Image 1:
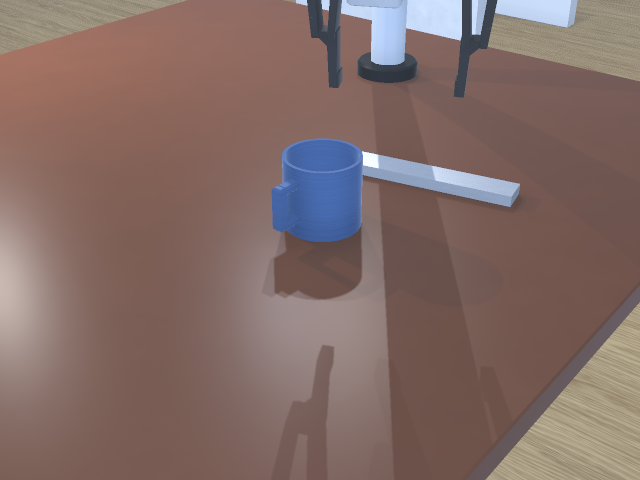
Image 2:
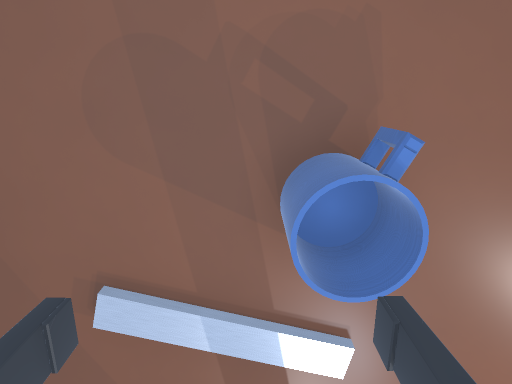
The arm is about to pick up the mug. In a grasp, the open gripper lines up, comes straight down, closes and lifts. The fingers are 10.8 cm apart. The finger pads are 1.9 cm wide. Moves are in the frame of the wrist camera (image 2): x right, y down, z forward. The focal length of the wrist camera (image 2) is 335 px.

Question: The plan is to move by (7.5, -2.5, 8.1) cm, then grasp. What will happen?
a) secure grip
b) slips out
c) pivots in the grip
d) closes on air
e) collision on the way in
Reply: a
